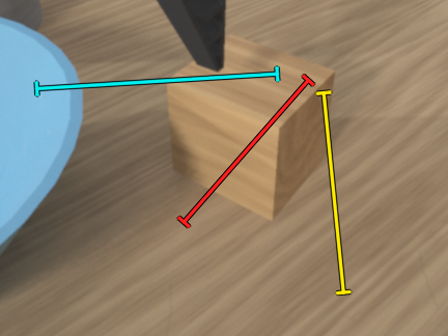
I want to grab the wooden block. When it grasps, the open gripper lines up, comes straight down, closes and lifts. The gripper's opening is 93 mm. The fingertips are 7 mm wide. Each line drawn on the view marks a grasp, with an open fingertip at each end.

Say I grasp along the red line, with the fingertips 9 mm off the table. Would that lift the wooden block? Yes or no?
Yes
